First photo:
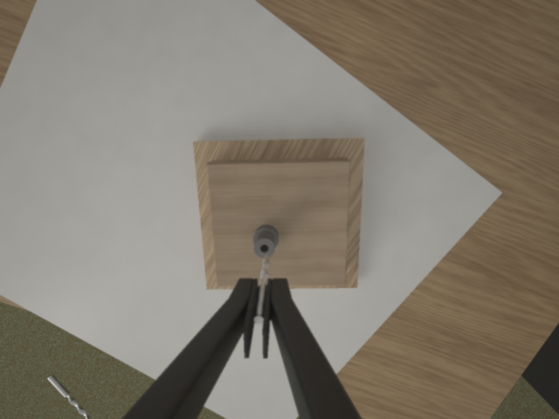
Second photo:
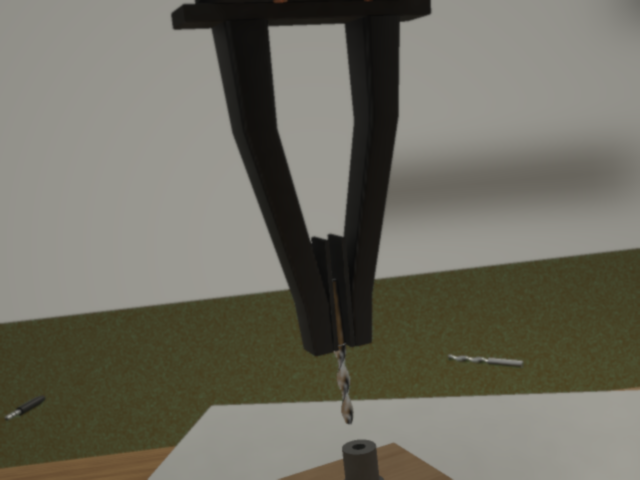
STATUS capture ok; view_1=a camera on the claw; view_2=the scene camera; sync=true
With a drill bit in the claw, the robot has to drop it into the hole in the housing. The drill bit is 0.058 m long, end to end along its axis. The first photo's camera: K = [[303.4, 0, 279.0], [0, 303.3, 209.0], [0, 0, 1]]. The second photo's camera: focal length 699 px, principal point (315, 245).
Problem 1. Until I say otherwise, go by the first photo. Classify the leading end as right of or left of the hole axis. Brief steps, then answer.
Leading end at (267, 258), hole at (264, 248)
Gap along the axis ≈ 9.8 mm
Pushed straight in, it lands at (267, 252)
Its miss has a component of 4.0 px right
Scale that way ≈ 1.56 px/mm
Offset = 4.0 / 1.56 = 2.6 mm
Answer: Right

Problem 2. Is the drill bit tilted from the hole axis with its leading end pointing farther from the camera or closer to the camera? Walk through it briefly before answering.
Leading end at (267, 258)
50 mm back along its center line: (260, 309)
If it were straight, that would be at (260, 304)
The difference has a component of 4.5 px farther from the camera
At about 1.95 px/mm, that's 4.5 / 1.95 = 2.3 mm
Its back end leans asin(2.3 / 50) = 3° that way, so its leading end points closer to the camera
Answer: Closer

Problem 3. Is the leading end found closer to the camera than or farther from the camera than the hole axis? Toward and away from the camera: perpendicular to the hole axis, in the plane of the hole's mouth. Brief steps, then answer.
The first photo: leading end at (267, 258), hole at (264, 248)
The second photo: leading end at (348, 422), hole at (359, 446)
Let g be the gap along the axis, d the offset away from the first photo's camera, and s the offset to the right in the first photo
s ≈ 2.6 mm
In the first photo it looks 5.7 mm out along the axis: 0.39 g + 0.92 d - 0.02 s = 5.7
In the second photo it looks 9.5 mm out along the axis: 0.91 g + 0.39 d - 0.12 s = 9.5
Solving: g = 9.9 mm, d = 2.1 mm
Answer: Farther
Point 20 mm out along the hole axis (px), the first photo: (262, 261)
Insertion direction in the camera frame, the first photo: [0.02, -0.26, 0.97]
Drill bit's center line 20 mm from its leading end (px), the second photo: (342, 373)
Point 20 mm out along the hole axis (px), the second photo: (353, 398)
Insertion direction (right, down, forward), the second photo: [0.11, 0.99, 0.13]
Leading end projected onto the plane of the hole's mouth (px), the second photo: (351, 446)
